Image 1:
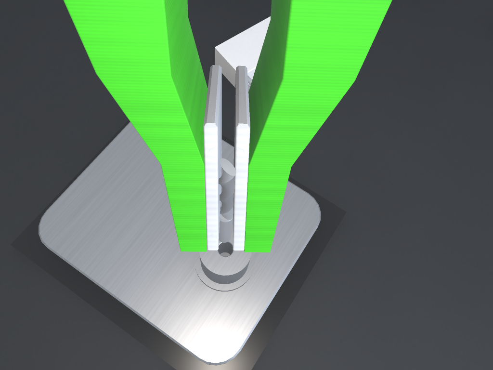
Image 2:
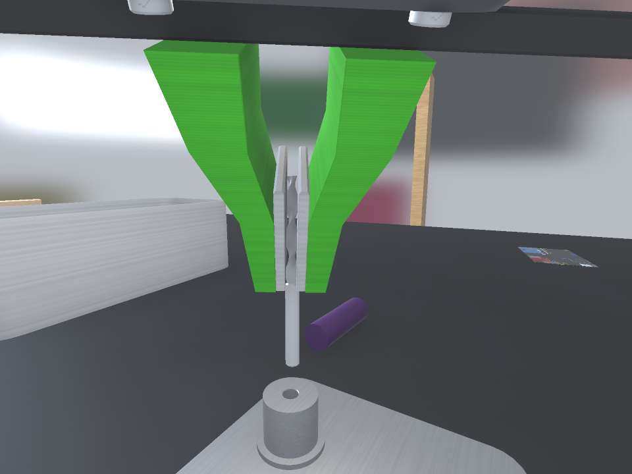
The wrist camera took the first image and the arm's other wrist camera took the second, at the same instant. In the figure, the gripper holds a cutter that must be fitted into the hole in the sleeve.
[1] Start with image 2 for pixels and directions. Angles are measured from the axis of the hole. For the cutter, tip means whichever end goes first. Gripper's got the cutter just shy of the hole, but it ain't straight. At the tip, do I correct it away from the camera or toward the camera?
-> Away
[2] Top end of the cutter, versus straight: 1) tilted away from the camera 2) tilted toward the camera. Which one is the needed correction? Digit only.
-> 2
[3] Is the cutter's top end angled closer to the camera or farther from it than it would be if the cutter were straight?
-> It's angled farther from the camera.
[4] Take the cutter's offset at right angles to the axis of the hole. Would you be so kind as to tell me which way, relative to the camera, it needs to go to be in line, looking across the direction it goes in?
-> Away from the camera
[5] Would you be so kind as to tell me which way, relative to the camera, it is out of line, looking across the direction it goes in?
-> Toward the camera
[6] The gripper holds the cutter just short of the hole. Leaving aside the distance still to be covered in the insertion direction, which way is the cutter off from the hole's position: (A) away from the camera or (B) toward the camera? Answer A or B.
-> B
